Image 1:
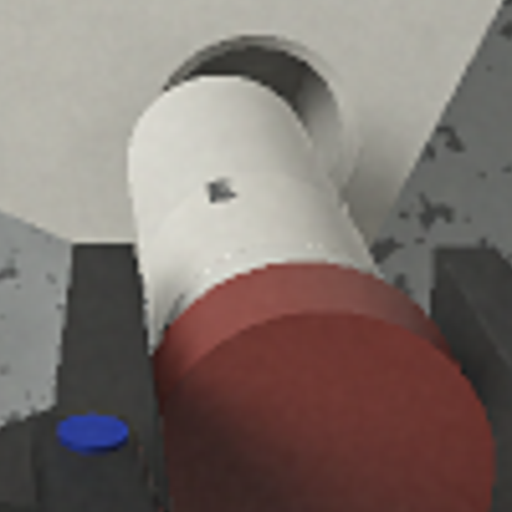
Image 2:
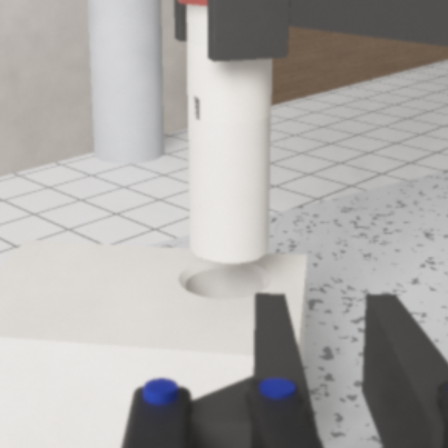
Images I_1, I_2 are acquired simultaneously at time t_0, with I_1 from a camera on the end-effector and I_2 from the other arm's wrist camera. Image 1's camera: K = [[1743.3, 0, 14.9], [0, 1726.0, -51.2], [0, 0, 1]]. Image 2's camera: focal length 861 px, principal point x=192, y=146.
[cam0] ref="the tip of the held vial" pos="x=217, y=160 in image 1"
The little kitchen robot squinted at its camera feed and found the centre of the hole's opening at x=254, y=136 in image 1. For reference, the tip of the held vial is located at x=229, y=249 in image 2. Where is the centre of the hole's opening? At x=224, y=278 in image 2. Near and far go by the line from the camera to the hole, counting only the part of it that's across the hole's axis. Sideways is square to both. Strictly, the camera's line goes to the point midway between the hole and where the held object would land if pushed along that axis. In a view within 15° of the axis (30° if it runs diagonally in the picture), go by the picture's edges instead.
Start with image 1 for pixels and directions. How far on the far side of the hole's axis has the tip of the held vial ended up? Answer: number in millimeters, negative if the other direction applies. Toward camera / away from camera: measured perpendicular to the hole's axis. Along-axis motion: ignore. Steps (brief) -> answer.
Image 1: tip at x=217, y=160, hole at x=254, y=136
Image 2: tip at x=229, y=249, hole at x=224, y=278
Let g be the gap along the axis, d the offset away from image 1's camera, and s the offset to the right in image 1
s ≈ -5.4 mm
In image 1 it looks 1.0 mm out along the axis: 0.31 g + 0.95 d + 0.04 s = 1.0
In image 2 it looks 8.0 mm out along the axis: 0.91 g + 0.26 d + 0.33 s = 8.0
Solving: g = 11.5 mm, d = -2.5 mm
=> -2.5
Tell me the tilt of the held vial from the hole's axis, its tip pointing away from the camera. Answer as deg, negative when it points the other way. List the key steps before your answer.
Tip at x=217, y=160
50 mm back along its center line: x=270, y=318
If it were straight, that would be at x=270, y=318
The difference has a component of 0.0 px away from the camera
At about 10.01 px/mm, that's 0.0 / 10.01 = 0.0 mm
Its back end leans asin(0.0 / 50) = 0° that way
=> 0
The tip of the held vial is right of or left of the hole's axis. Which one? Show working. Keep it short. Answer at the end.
Tip at x=217, y=160, hole at x=254, y=136
Gap along the axis ≈ 11.6 mm
Pushed straight in, it lands at x=208, y=133
Its miss has a component of 41.9 px left
Scale that way ≈ 7.8 px/mm
Offset = 41.9 / 7.8 = 5.4 mm
=> Left
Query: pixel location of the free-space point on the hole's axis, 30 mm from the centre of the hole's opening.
x=286, y=212
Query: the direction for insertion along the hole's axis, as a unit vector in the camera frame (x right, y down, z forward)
[0.02, -0.18, 0.98]
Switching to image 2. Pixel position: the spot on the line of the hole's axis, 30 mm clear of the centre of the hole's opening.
x=224, y=181
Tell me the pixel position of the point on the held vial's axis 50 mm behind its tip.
x=229, y=76
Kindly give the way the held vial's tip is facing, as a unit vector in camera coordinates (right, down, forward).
[0.01, 0.96, 0.28]
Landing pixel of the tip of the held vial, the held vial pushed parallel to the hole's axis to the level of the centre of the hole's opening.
x=229, y=287
